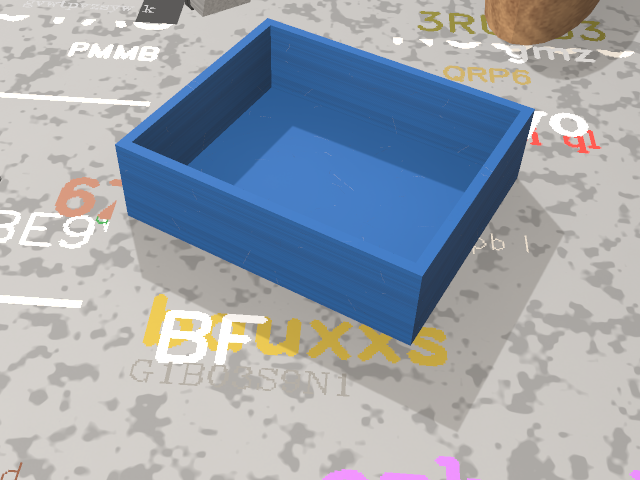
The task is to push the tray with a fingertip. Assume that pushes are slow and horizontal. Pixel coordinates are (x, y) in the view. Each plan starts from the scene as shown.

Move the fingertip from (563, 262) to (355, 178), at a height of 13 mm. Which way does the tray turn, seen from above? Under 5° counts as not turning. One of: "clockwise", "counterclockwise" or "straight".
straight

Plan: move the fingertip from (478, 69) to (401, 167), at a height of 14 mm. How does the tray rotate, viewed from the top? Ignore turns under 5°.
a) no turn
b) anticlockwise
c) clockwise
c

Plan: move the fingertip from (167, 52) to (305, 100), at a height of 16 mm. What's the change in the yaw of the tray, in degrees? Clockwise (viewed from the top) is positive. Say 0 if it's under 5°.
17

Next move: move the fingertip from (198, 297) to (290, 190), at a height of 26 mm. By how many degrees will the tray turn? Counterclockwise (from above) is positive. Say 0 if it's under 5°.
0
